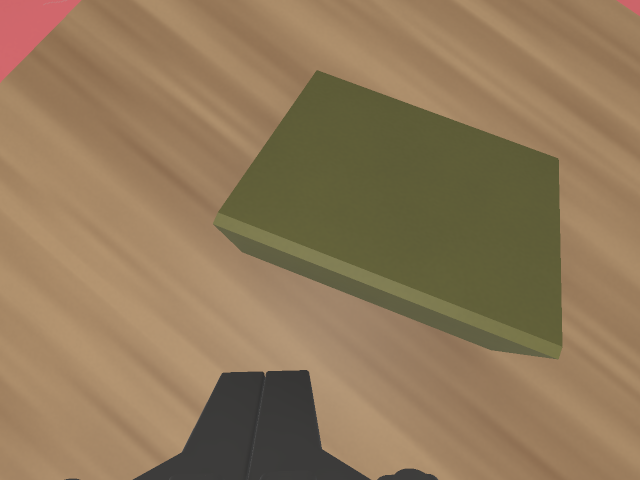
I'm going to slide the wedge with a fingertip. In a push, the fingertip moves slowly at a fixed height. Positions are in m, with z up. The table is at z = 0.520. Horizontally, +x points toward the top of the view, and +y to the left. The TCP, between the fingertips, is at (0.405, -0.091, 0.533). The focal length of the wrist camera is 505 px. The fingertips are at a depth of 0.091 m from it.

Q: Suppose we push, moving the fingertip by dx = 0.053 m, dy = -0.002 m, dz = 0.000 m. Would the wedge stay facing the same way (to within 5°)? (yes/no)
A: no

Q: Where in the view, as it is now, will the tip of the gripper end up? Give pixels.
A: (282, 118)

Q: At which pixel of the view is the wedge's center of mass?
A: (397, 222)

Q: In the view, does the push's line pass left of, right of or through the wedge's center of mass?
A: Left of it

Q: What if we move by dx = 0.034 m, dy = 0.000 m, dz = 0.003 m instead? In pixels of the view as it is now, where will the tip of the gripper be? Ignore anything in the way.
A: (268, 209)
